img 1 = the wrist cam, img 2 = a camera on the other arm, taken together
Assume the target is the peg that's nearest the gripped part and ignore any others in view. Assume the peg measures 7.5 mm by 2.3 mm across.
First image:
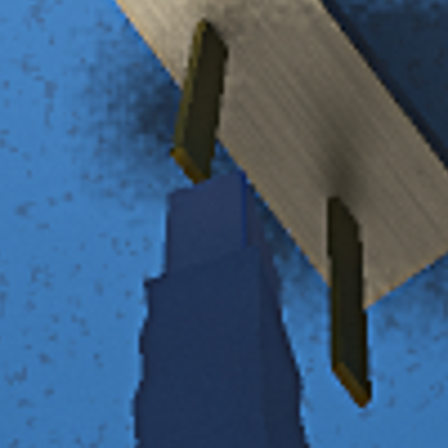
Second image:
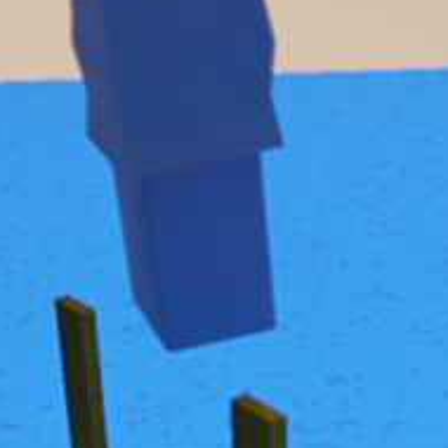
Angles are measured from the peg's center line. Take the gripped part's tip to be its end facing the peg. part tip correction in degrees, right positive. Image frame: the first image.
4
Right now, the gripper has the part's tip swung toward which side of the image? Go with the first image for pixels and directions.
Left
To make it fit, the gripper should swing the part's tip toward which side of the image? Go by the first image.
Right
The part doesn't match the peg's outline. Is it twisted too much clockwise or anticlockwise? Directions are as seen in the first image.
clockwise
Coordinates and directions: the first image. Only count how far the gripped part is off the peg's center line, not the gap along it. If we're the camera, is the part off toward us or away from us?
away from us
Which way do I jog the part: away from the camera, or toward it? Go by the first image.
toward
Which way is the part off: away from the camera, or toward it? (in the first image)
away
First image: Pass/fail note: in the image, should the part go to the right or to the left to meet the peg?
To the left
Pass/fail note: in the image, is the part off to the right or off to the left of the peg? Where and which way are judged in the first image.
Off to the right
